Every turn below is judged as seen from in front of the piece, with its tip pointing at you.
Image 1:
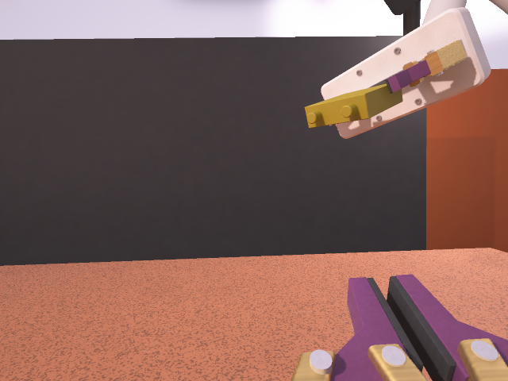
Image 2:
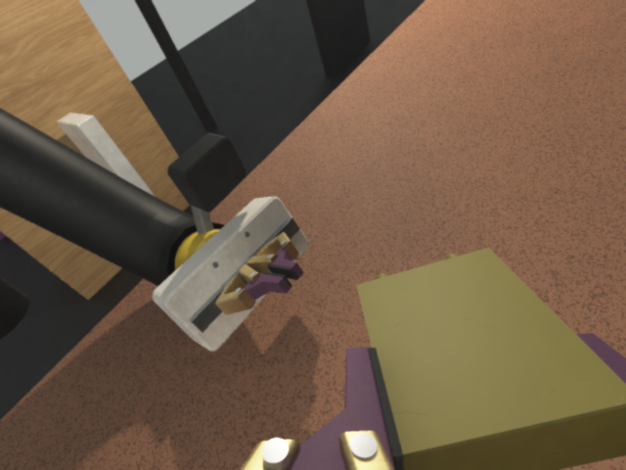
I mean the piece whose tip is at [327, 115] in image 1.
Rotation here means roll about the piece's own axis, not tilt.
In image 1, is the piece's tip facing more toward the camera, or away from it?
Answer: toward

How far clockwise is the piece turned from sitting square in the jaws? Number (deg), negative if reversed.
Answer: 14
